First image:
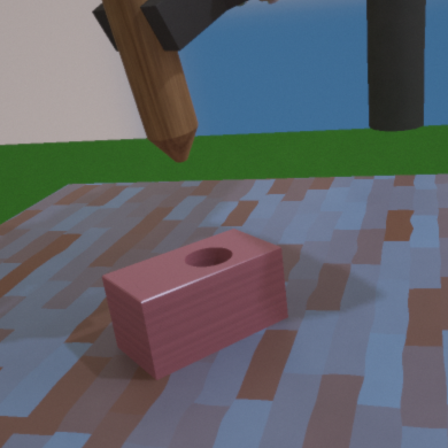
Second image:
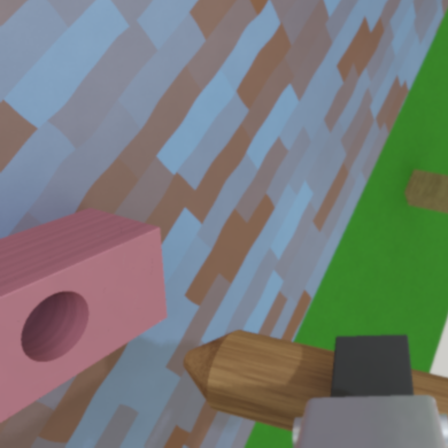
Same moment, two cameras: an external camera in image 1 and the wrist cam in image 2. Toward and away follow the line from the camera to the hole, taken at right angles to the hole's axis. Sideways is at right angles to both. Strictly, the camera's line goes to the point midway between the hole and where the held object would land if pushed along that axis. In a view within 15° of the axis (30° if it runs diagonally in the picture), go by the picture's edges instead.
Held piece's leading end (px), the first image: (181, 160)
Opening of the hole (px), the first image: (208, 256)
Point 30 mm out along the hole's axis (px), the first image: (197, 183)
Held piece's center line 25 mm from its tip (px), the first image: (161, 93)
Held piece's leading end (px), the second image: (188, 359)
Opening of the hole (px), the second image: (56, 326)
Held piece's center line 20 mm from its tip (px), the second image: (262, 377)
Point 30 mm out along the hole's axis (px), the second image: (139, 360)
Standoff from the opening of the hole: 40.5 mm
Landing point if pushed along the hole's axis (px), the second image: (75, 314)
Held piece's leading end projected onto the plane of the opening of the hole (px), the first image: (197, 261)
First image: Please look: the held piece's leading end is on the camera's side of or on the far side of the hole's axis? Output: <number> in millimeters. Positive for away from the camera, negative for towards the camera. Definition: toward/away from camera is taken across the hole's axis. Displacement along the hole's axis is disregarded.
-3.2
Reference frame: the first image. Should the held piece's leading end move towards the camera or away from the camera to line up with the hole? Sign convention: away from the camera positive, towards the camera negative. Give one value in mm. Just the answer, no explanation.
3.2
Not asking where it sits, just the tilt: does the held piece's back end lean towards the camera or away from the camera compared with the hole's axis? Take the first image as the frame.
Towards
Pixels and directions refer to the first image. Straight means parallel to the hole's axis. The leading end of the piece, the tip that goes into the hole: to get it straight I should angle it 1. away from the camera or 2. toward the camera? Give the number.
2
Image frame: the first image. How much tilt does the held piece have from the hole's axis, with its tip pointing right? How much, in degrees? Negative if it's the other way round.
8
